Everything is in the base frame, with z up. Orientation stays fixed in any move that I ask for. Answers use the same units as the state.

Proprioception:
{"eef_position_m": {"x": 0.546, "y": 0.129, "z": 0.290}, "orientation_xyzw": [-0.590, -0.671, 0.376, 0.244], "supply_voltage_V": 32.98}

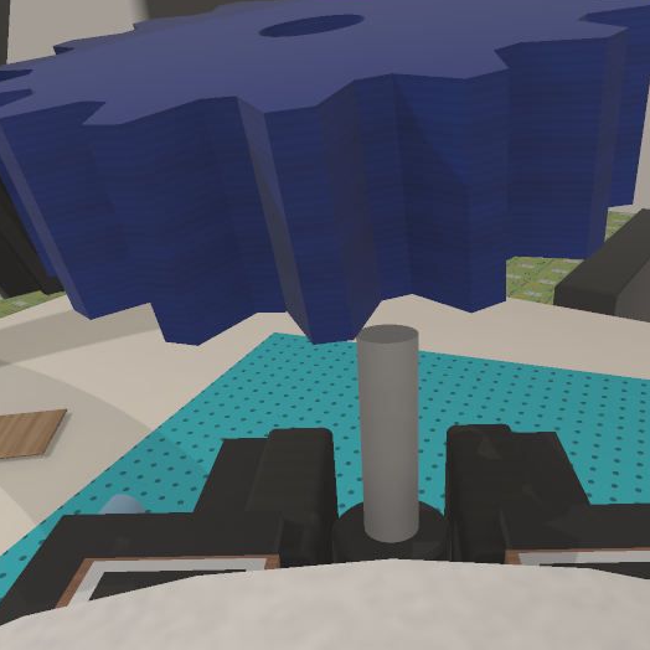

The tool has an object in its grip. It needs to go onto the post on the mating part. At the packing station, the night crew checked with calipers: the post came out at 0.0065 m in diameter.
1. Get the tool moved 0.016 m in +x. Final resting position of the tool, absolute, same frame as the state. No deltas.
{"x": 0.562, "y": 0.129, "z": 0.290}
